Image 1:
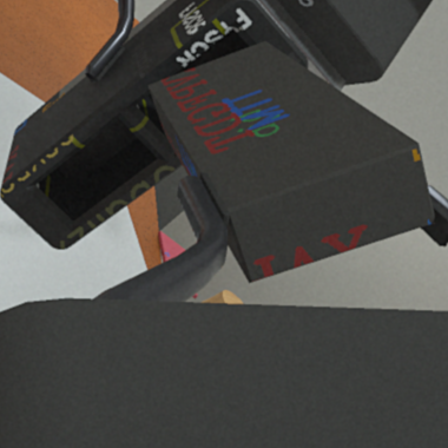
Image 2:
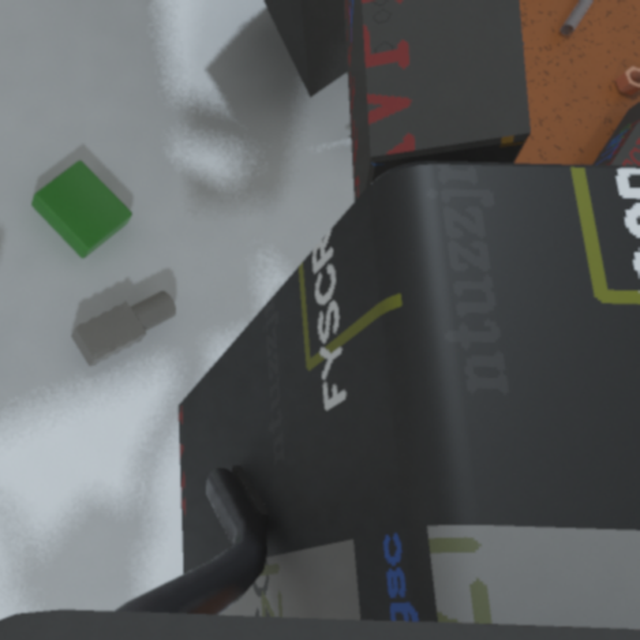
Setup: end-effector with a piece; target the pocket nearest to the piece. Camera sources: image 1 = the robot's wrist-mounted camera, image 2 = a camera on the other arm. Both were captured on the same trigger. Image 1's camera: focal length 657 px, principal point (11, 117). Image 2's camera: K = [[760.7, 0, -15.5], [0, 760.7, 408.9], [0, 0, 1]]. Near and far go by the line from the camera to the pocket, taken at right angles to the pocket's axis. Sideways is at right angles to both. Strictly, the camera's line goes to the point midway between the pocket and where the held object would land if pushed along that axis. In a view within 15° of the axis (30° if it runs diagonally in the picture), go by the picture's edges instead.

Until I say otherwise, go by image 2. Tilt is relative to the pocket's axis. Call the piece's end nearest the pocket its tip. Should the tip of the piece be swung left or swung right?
It should be swung right.
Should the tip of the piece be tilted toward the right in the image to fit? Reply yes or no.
yes
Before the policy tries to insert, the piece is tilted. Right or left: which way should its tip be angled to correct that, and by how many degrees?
Right, 3 degrees
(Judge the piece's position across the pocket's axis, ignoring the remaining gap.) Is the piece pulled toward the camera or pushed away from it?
pulled
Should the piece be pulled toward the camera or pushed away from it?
pushed
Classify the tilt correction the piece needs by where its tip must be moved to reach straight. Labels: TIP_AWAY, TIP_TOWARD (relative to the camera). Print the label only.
TIP_TOWARD
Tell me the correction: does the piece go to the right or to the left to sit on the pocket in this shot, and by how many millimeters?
To the left, 3.8 millimeters
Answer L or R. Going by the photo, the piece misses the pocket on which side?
R
